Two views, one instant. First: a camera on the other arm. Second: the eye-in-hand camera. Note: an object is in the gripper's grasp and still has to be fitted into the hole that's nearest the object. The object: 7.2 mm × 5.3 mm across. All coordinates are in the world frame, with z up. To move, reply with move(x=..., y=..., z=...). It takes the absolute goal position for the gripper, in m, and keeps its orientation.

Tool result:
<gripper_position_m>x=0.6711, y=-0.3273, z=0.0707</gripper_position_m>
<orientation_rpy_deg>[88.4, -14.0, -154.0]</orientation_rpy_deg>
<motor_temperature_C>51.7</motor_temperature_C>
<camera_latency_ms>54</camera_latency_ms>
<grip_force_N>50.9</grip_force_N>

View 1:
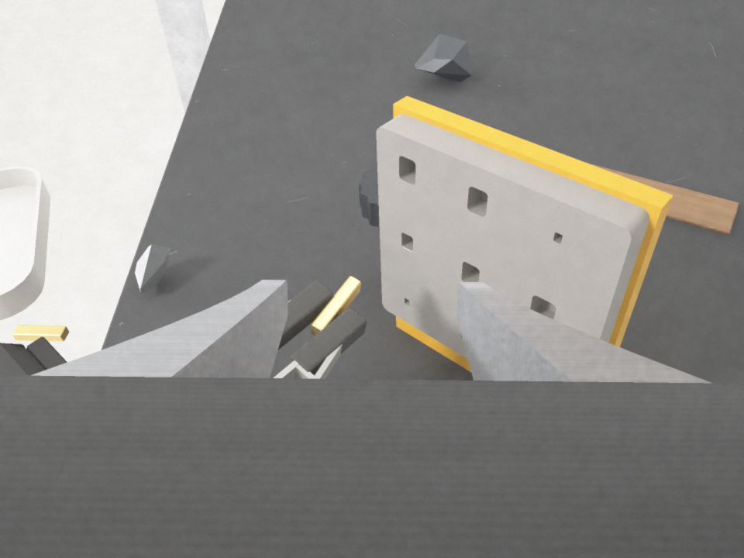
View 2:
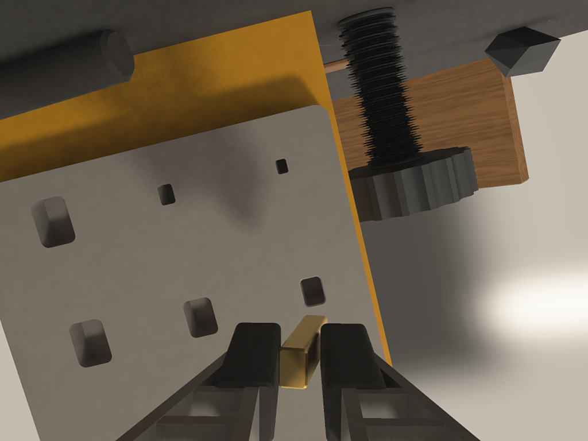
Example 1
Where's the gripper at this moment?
x=0.6711, y=-0.3273, z=0.0707
